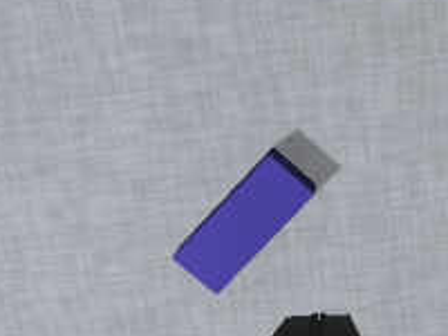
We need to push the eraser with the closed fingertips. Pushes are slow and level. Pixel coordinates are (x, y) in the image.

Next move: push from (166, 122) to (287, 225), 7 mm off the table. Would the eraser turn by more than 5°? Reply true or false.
true
